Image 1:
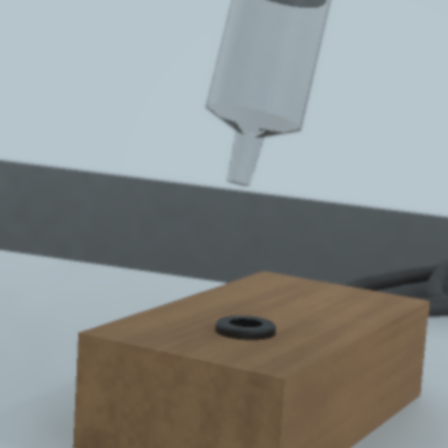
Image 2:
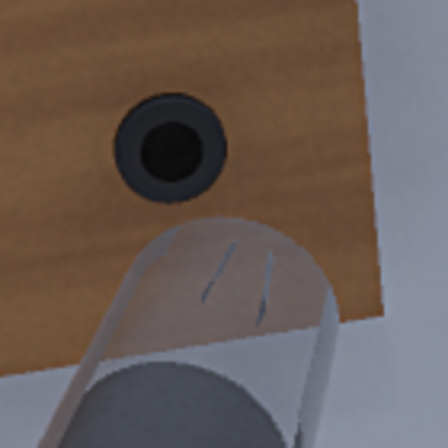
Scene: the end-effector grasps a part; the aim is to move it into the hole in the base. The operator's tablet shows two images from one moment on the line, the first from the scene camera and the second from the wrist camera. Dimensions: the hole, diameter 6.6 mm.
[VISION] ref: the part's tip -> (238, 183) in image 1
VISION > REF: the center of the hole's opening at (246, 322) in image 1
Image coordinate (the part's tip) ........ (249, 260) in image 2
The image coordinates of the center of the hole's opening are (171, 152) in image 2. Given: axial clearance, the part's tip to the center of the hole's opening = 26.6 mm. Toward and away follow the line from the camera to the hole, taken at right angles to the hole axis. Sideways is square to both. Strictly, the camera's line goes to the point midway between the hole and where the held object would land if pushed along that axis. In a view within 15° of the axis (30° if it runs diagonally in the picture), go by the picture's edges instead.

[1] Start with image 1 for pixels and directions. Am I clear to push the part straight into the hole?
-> Not yet. Tilt the part's tail end 9° left and 15° closer to the camera, pivoting on its tip. Shift the part 3.2 mm right and 2.1 mm farther from the camera. Then slide it straight in.
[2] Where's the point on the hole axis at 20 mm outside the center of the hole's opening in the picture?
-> (253, 218)
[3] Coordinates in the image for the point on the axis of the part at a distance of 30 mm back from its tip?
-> (275, 27)
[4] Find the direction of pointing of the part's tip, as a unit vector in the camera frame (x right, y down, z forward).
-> [-0.22, 0.97, -0.12]
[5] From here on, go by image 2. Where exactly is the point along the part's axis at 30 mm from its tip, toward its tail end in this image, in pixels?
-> (191, 420)
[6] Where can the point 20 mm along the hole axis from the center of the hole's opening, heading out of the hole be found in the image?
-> (198, 221)
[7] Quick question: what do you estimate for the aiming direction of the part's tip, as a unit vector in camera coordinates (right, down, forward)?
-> [0.22, -0.35, 0.91]
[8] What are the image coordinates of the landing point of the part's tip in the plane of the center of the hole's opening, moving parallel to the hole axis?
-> (206, 163)
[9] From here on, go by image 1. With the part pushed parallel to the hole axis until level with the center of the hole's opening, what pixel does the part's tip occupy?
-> (228, 324)
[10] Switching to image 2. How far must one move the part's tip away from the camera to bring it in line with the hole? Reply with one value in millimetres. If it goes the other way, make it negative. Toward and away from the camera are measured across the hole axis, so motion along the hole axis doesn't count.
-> -2.6
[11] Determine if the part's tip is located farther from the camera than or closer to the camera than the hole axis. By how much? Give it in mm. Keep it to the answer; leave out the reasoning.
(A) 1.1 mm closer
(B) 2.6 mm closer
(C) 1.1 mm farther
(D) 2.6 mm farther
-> D
